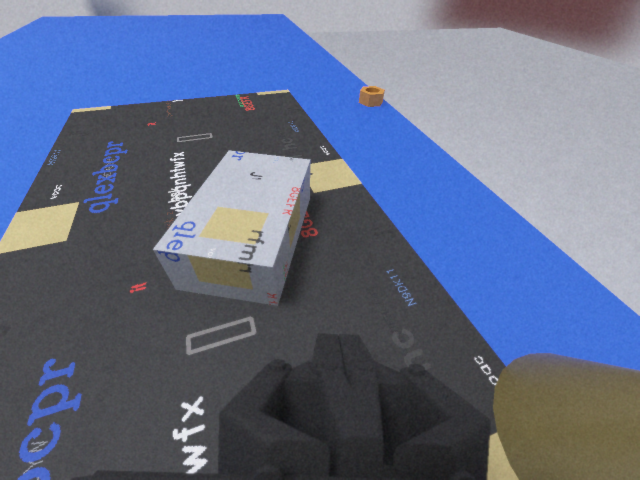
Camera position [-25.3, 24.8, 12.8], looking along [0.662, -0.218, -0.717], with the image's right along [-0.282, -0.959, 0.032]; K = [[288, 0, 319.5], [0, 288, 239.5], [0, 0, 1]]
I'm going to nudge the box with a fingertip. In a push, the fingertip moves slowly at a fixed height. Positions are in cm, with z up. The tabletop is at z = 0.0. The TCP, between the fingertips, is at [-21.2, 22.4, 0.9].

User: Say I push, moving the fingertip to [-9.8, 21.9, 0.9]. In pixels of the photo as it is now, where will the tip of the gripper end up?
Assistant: [290, 194]

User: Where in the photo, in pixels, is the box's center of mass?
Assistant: [250, 217]

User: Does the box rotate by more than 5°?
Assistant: Yes
